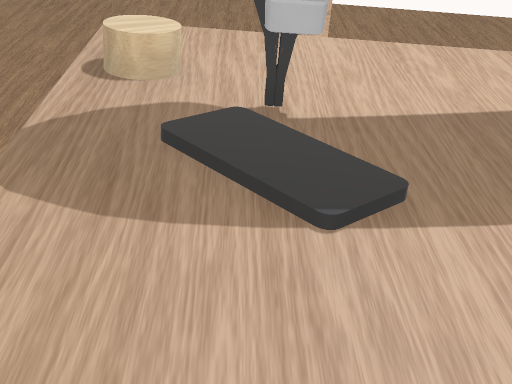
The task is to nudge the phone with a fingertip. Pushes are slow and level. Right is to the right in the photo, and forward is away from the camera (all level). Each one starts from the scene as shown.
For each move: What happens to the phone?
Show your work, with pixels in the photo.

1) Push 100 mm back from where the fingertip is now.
Center of mass: (276, 158)
Path: (273, 103) to (277, 158)
The line of the push goes through the center of mass.
The fingertip meets that side 47° from head-on, so it slides along it, and the force ends up right of the center of mass.
That turns it counterclockwise.
Answer: It slides, and turns counterclockwise by about 15° (seen from above).

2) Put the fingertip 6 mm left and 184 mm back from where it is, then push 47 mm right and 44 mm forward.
Center of mass: (276, 158)
Path: (269, 225) to (354, 193)
Looking along the push, its line passes 58 mm right of the center of mass.
Pushing on the right turns it counterclockwise.
Answer: It slides, and turns counterclockwise by about 25° (seen from above).

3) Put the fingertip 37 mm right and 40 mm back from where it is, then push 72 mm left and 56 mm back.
Center of mass: (276, 158)
Path: (329, 126) to (218, 150)
Looking along the push, its line passes 25 mm right of the center of mass.
Pushing on the right turns it counterclockwise.
Answer: It slides, and turns counterclockwise by about 40° (seen from above).

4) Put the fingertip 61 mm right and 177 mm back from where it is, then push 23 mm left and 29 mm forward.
Center of mass: (276, 158)
Path: (401, 229) to (349, 200)
Looking along the push, its line passes 1 mm left of the center of mass.
That leaves almost no lever to turn it.
Answer: It slides along with almost no turn.

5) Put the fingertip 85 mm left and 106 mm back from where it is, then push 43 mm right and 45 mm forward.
Center of mass: (276, 158)
Path: (132, 152) to (209, 129)
Looking along the push, its line passes 58 mm left of the center of mass.
Pushing on the left turns it clockwise.
Answer: It slides, and turns clockwise by about 20° (seen from above).
